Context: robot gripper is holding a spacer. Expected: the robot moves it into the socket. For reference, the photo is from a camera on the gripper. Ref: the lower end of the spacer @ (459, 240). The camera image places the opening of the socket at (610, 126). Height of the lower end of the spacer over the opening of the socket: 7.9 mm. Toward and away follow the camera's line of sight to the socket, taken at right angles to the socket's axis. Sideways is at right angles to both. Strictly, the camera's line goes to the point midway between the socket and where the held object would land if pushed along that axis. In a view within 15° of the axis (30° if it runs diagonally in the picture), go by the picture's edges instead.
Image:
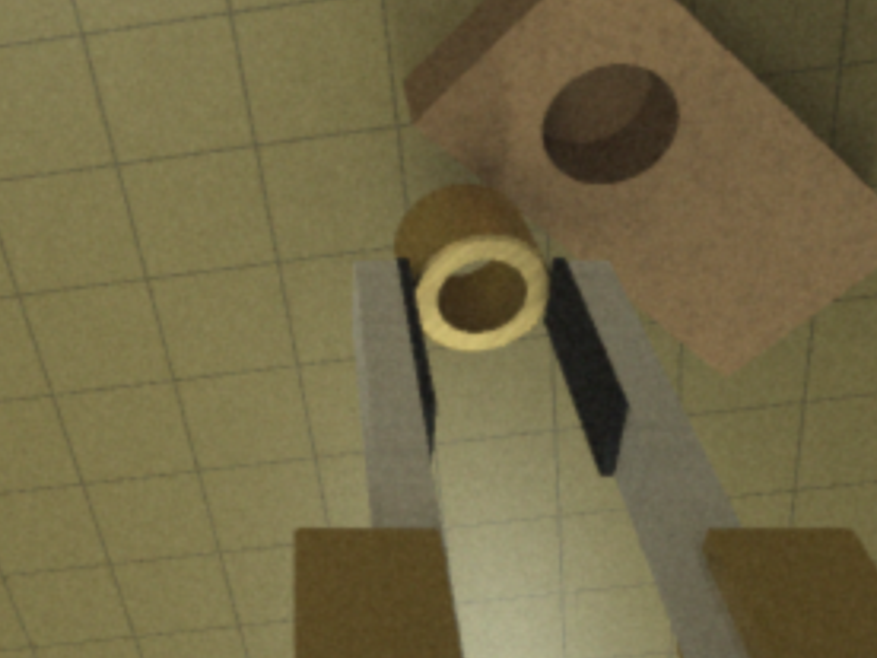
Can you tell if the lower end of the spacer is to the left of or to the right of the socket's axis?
Left
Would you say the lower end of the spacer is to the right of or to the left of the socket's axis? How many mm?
Left, 33.8 mm
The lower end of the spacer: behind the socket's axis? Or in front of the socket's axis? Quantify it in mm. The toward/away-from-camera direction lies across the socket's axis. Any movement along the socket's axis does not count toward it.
Behind, 6.2 mm
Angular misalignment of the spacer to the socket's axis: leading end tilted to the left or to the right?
Left
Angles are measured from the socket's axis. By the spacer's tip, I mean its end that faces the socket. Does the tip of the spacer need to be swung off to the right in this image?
Yes.
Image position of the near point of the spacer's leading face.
(435, 190)
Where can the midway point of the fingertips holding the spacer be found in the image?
(477, 289)
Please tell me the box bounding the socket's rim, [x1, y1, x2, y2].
[542, 63, 679, 184]
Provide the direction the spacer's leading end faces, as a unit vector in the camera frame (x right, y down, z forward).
[-0.07, -0.47, 0.88]
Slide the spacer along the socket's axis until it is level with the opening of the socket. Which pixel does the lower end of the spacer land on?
(453, 218)
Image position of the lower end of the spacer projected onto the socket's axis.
(622, 146)
